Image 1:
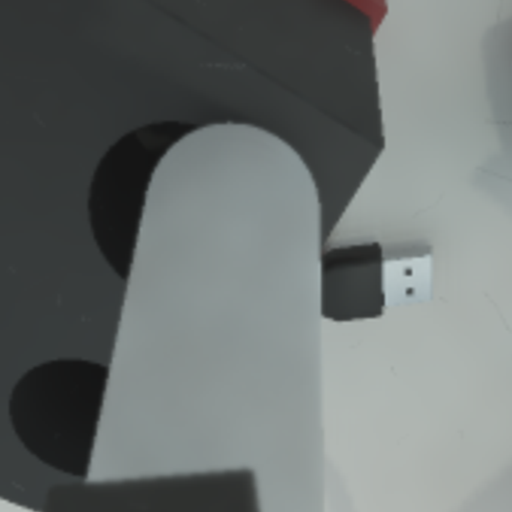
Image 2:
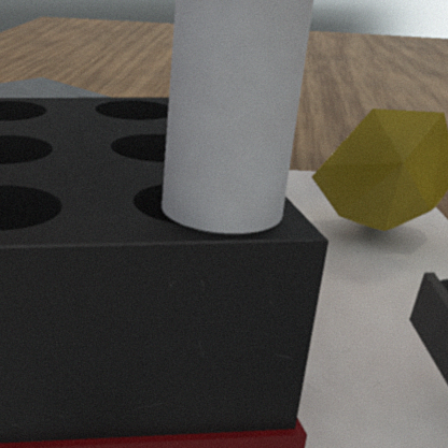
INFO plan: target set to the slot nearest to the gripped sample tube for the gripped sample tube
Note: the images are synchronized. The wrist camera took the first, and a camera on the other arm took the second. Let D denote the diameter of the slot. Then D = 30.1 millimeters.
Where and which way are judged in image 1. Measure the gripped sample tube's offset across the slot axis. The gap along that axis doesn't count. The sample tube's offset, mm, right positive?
8.9 mm

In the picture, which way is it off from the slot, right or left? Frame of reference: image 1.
right

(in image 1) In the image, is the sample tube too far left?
No

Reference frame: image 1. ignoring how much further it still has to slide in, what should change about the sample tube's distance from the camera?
make it farther
